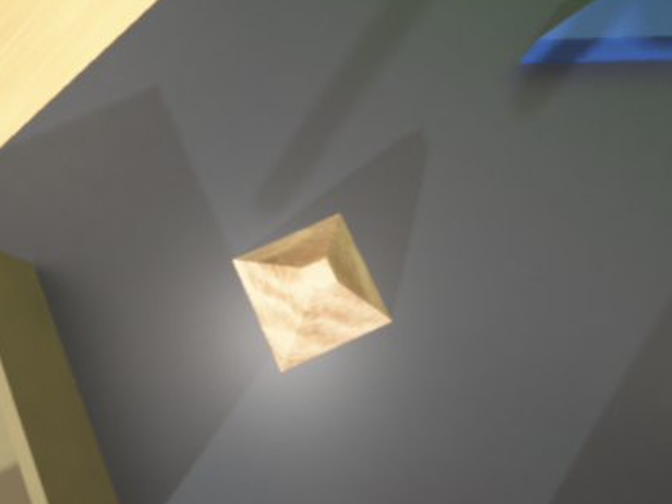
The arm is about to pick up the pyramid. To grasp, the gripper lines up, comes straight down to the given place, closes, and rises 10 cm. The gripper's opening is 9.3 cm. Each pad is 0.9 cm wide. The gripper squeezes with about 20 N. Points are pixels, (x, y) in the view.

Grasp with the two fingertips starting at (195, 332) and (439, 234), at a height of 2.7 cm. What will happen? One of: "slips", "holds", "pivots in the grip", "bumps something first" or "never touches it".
holds
